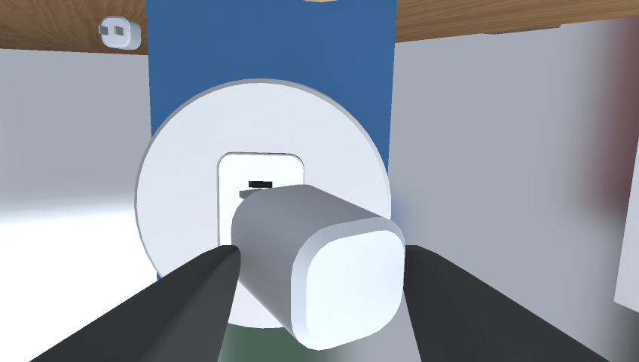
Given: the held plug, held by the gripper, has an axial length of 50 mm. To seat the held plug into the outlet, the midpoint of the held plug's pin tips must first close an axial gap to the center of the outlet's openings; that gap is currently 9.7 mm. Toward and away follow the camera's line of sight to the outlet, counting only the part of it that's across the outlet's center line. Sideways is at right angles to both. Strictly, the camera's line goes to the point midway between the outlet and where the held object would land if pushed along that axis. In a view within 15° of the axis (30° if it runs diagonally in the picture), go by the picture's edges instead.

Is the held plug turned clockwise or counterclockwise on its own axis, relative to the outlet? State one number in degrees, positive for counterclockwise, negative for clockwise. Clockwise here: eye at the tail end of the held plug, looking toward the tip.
2

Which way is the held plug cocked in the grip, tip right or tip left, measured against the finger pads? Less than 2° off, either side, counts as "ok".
Left

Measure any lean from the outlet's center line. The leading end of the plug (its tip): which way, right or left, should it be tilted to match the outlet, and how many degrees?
Right, 28°

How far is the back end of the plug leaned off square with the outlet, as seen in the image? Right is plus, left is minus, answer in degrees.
28°
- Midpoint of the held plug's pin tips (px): (250, 214)
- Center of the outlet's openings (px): (260, 206)
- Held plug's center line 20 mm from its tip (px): (284, 237)
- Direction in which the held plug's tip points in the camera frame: [-0.51, -0.21, 0.83]
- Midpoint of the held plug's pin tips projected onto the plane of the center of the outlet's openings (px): (254, 206)
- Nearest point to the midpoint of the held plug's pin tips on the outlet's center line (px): (256, 215)
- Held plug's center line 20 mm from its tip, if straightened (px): (238, 238)
